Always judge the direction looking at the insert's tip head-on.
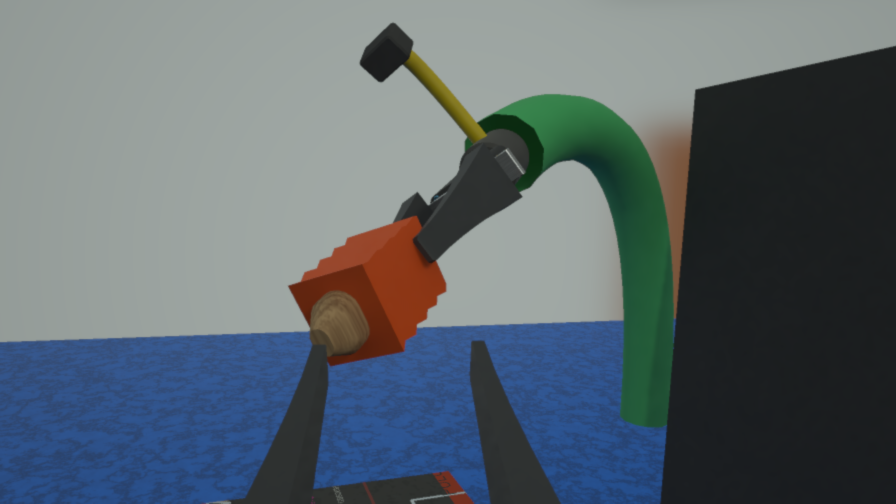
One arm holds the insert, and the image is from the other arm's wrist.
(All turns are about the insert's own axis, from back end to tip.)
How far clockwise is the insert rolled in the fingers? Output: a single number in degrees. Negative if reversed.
16

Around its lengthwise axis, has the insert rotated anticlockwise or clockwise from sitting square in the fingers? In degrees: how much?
clockwise, 16°
